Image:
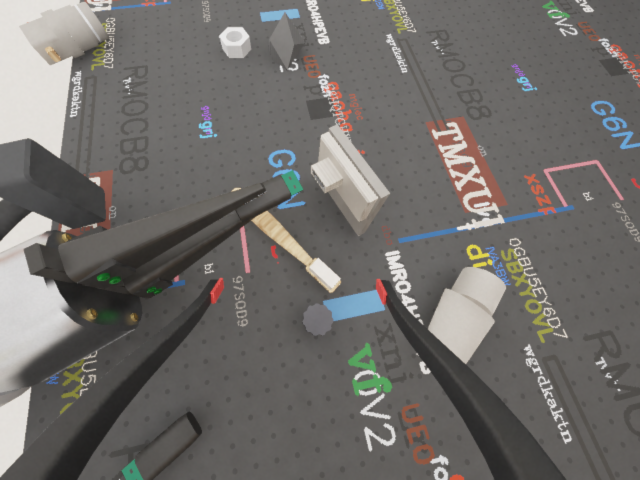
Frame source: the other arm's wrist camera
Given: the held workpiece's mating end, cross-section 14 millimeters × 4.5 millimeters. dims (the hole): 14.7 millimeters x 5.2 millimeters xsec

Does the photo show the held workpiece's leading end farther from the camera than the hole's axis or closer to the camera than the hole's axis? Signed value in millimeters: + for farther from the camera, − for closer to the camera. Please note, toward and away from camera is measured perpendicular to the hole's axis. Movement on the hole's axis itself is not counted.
3.0

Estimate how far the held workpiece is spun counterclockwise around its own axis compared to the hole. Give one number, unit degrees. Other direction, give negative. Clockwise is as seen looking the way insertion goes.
-19

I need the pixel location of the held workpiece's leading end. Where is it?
[297, 180]

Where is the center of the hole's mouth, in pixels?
[318, 179]

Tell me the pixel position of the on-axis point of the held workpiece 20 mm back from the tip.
[269, 194]

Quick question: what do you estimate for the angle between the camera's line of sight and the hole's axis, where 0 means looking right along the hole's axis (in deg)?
72

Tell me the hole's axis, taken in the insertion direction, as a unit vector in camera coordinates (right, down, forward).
[0.86, -0.47, 0.20]

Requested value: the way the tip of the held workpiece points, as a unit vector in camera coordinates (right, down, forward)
[0.85, -0.47, 0.25]

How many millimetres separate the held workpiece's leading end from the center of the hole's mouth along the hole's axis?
11.6 mm

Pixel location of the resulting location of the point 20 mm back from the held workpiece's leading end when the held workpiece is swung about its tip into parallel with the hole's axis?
[269, 194]

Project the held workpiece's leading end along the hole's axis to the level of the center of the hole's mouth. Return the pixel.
[313, 172]
